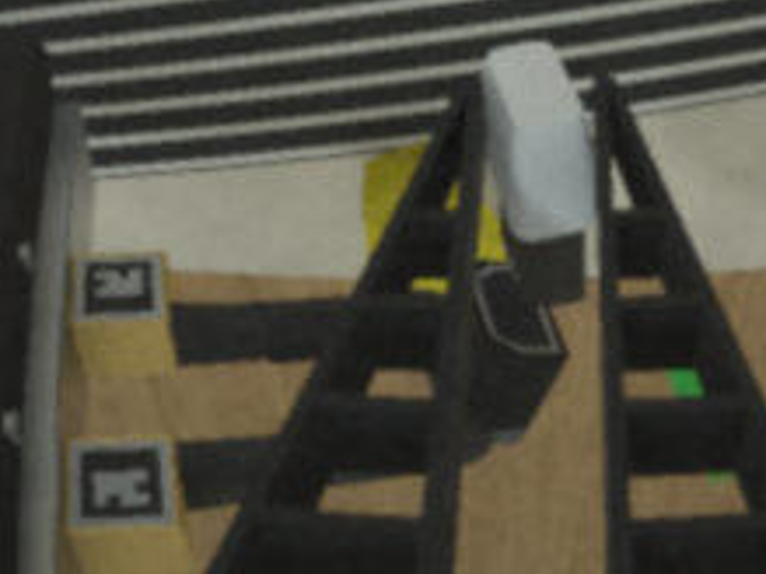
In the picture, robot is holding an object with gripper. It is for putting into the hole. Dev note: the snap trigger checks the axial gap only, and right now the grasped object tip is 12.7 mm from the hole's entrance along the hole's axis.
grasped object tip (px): (539, 267)
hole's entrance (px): (512, 307)
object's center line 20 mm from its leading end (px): (536, 171)
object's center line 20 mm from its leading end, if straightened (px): (588, 166)
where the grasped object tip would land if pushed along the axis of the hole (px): (512, 322)
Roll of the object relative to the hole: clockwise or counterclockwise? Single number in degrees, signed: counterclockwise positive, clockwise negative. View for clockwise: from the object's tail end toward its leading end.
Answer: -1.0
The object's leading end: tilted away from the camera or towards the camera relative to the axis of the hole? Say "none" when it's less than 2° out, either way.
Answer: away
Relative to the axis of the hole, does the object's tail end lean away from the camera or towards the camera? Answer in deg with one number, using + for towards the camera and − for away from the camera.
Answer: 13.1
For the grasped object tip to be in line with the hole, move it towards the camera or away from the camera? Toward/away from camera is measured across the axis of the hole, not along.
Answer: away
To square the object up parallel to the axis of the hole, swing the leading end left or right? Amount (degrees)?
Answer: 17.8° left
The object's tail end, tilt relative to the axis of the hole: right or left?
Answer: left
